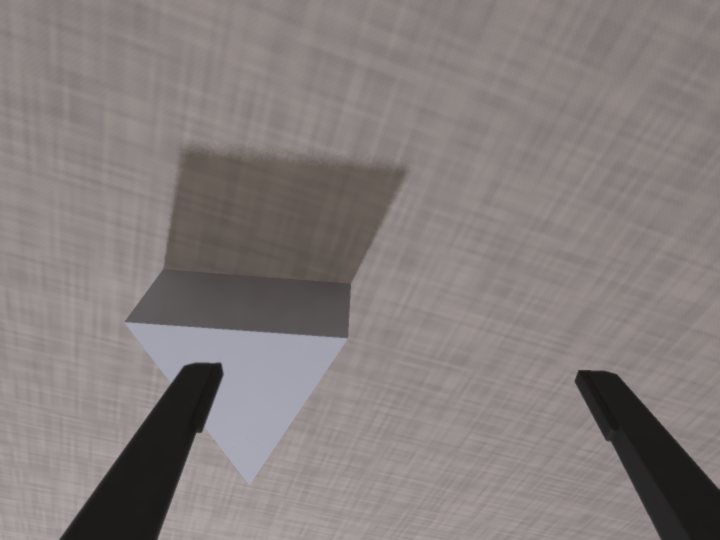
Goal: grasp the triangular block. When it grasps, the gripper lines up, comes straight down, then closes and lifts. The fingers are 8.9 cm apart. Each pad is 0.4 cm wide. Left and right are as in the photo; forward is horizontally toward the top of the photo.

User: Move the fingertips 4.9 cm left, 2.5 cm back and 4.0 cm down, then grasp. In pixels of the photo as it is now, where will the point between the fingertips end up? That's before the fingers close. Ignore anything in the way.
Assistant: [251, 342]

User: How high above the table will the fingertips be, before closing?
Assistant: 1.7 cm

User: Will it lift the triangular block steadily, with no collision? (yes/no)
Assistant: yes

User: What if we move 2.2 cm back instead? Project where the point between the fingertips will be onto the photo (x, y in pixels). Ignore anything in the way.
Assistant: [395, 429]

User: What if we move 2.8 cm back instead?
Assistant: [394, 443]

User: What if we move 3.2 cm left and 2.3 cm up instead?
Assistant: [252, 447]
